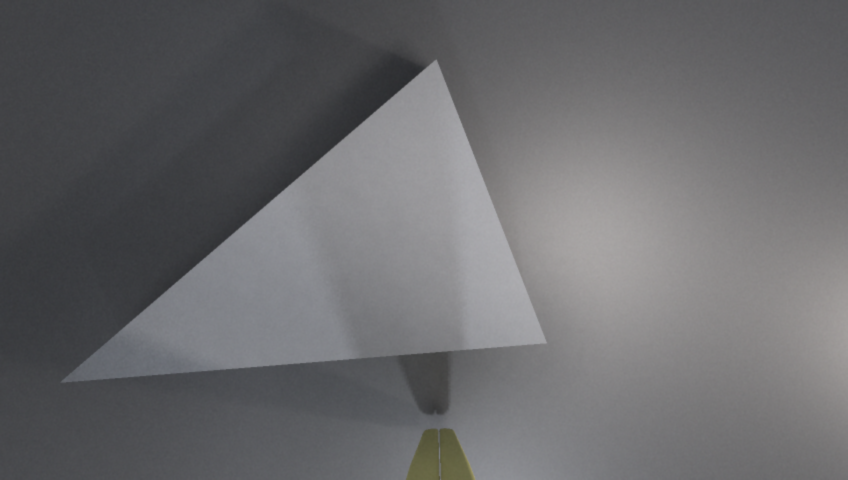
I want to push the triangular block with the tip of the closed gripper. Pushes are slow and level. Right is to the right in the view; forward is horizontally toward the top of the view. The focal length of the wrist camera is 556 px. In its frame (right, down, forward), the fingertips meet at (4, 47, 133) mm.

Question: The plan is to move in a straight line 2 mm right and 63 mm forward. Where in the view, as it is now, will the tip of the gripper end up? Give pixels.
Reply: (451, 170)

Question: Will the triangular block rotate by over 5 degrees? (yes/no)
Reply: yes
